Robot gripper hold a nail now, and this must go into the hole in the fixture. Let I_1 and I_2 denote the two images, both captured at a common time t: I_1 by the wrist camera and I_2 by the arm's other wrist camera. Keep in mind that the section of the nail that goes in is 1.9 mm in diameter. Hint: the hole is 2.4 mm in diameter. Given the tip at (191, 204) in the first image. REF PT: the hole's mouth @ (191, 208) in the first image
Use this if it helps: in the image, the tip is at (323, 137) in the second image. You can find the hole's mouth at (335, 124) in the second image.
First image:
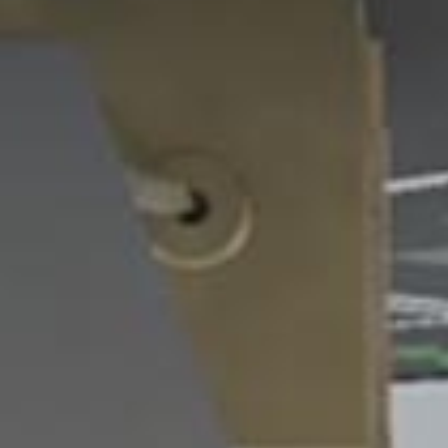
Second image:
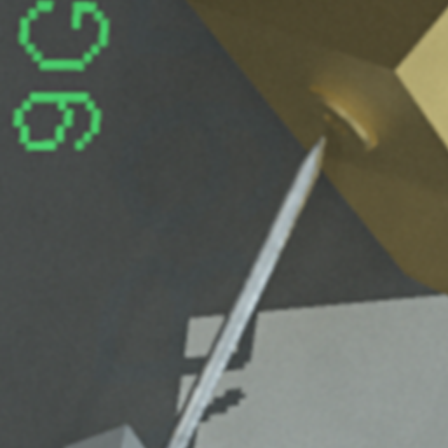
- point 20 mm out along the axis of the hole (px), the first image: (159, 157)
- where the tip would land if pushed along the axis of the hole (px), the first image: (193, 208)
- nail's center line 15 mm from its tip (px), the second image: (247, 294)
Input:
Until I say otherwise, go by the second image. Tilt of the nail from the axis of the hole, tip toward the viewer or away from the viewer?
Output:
toward
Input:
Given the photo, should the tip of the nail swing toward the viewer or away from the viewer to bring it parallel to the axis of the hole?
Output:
away
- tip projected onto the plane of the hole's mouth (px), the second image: (335, 123)
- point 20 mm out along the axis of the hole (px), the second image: (186, 301)
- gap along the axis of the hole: 0.2 cm
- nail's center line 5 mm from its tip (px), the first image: (158, 194)
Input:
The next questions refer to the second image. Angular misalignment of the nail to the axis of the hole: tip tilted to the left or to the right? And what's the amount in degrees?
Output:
15 deg left
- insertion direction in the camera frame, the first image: [0.20, 0.17, 0.96]
